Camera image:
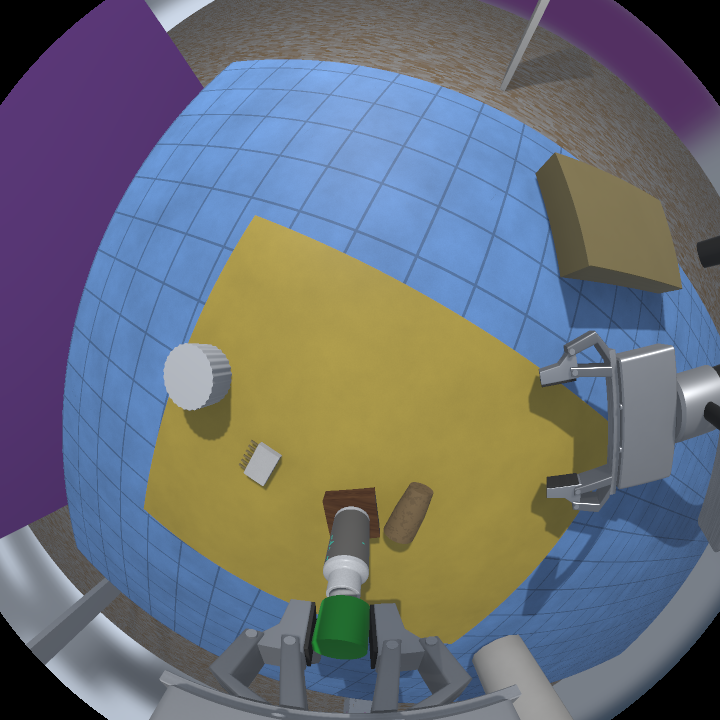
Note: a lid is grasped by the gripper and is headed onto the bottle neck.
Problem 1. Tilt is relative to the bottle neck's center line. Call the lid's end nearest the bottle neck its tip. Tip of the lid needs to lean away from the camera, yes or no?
Yes
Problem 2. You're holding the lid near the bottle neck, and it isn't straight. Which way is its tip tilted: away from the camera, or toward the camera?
toward
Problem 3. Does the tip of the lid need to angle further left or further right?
Further left
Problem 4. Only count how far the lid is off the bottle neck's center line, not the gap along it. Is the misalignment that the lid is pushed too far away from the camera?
No
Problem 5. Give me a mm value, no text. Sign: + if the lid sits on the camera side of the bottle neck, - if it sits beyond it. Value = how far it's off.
6.1
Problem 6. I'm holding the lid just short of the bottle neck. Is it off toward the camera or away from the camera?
It's off toward the camera.
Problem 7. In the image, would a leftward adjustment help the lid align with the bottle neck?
Yes
